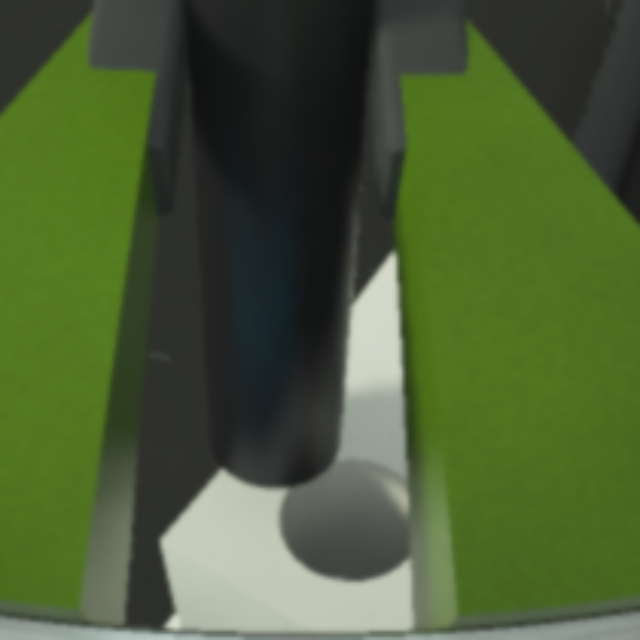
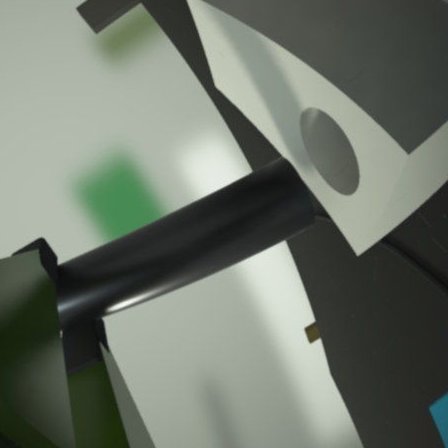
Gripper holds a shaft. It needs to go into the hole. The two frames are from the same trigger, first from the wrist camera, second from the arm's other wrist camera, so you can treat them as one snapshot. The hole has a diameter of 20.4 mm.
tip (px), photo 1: [275, 437]
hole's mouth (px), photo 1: [351, 518]
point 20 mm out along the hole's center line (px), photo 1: [361, 457]
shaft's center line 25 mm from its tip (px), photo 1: [276, 326]
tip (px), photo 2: [297, 191]
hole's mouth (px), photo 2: [328, 152]
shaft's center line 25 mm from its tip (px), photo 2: [210, 234]
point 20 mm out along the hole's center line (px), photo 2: [254, 197]
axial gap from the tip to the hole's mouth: 5.6 mm
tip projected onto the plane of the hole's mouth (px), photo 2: [313, 180]
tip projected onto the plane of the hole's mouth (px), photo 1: [275, 454]
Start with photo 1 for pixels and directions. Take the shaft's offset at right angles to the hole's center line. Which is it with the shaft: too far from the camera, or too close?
Too far from the camera, 10.1 mm.
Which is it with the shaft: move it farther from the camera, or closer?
Move it closer to the camera, 10.1 mm.
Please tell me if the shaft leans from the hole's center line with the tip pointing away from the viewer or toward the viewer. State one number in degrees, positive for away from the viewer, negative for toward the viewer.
-7
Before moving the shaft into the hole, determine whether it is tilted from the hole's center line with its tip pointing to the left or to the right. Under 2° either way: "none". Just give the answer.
none
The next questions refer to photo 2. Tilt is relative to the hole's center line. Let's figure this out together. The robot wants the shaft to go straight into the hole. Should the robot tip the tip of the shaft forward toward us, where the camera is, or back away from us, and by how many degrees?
Back away from us, 6 degrees.
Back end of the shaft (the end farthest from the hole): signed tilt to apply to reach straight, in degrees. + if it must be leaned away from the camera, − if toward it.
-6°
